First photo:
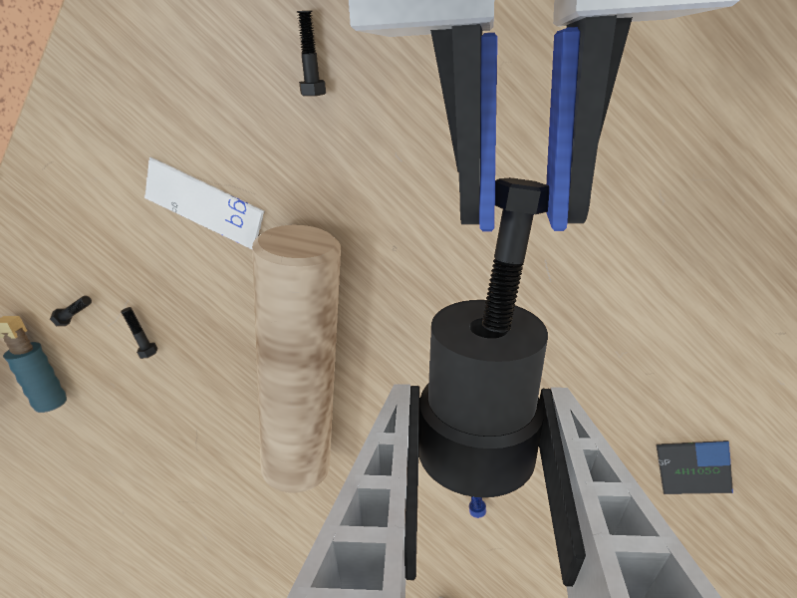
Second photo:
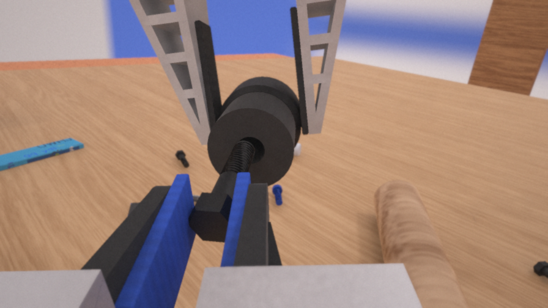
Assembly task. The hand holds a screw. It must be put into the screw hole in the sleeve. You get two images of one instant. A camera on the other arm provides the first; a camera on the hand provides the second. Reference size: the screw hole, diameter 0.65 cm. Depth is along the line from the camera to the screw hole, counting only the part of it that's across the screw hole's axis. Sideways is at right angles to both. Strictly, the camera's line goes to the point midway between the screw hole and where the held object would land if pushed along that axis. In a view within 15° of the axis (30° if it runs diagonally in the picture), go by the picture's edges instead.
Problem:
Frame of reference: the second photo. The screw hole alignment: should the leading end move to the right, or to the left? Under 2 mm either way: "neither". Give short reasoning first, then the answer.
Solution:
Leading end at (244,149), screw hole at (250,150)
Gap along the axis ≈ 0.6 mm
Pushed straight in, it lands at (245,148)
Its miss has a component of 5.4 px to the left
Scale that way ≈ 4.49 px/mm
Offset = 5.4 / 4.49 = 1.2 mm
Answer: neither
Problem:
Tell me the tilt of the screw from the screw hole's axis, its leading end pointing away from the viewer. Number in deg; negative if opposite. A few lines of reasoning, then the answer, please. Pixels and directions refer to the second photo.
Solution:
Leading end at (244,149)
20 mm back along its center line: (218,209)
If it were straight, that would be at (226,194)
The difference has a component of 18.0 px away from the viewer
At about 4.95 px/mm, that's 18.0 / 4.95 = 3.6 mm
Its back end leans asin(3.6 / 20) = 10° that way, so its leading end points toward the viewer
Answer: -10
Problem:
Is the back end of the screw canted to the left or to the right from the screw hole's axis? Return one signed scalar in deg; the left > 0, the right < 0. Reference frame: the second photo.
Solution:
1
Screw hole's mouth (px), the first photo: (488,327)
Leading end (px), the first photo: (495,326)
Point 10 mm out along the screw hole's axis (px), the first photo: (494,274)
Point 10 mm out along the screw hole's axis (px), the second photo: (243,169)
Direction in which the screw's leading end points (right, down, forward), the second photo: [0.16, -0.53, 0.83]
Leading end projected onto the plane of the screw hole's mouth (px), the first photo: (495,329)
